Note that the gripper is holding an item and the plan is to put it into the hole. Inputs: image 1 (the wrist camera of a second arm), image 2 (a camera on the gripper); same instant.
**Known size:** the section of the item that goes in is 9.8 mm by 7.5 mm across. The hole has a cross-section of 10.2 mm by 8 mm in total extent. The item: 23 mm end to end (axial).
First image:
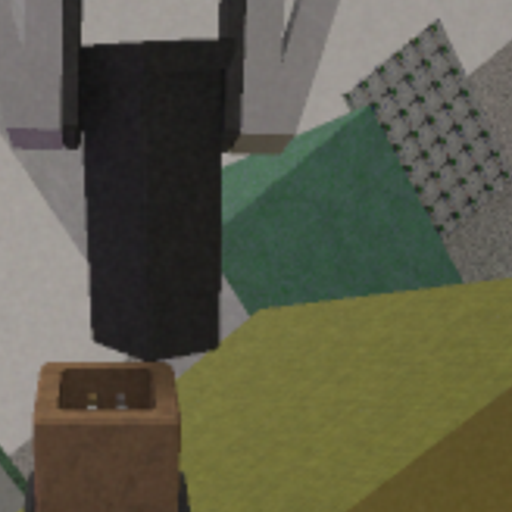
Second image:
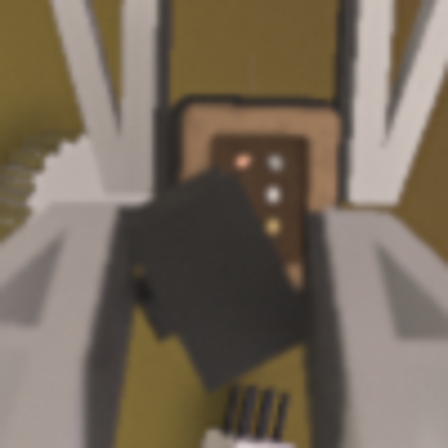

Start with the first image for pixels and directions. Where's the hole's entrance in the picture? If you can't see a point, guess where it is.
(106, 388)
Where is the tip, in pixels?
(154, 345)
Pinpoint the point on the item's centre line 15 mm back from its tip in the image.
(150, 154)
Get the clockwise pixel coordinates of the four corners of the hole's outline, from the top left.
(61, 368), (152, 368), (156, 410), (57, 410)
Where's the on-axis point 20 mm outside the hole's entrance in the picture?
(106, 128)
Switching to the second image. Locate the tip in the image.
(204, 240)
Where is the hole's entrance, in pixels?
(258, 198)
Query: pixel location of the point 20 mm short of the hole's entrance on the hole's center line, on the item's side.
(272, 201)
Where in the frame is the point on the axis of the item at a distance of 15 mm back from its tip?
(215, 267)
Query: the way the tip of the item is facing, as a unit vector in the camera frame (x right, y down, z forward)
[-0.02, -0.15, 0.99]
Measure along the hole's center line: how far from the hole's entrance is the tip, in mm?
3 mm
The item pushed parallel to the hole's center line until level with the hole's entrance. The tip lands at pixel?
(204, 239)
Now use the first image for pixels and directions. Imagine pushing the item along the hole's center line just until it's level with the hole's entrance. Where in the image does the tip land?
(154, 375)
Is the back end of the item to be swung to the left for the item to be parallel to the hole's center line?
no
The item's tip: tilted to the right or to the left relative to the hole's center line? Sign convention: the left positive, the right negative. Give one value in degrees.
-2.5
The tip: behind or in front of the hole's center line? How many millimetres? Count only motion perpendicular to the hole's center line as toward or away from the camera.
3 mm behind
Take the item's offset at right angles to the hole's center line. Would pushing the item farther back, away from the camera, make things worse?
Yes
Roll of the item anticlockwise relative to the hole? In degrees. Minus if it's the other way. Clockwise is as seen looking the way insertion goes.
30.0
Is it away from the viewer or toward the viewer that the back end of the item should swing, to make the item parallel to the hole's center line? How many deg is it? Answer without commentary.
4.7 deg toward
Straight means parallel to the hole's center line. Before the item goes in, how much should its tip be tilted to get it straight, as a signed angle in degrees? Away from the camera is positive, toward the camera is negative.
+4.7°
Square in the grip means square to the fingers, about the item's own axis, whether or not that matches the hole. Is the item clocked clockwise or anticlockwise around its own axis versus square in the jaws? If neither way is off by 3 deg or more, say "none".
anticlockwise
